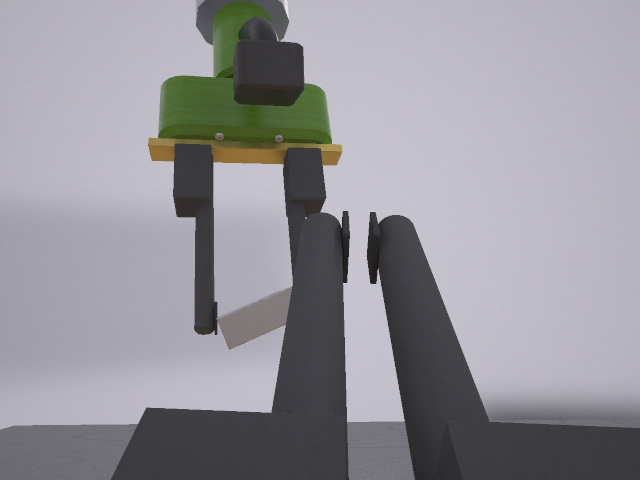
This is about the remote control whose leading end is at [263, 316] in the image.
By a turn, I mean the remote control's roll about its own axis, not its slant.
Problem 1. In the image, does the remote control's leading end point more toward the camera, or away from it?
toward
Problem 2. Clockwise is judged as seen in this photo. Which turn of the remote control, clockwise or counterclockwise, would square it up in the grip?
clockwise
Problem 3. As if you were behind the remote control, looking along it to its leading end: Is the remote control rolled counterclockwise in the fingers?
no
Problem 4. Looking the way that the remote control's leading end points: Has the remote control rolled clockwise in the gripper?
yes
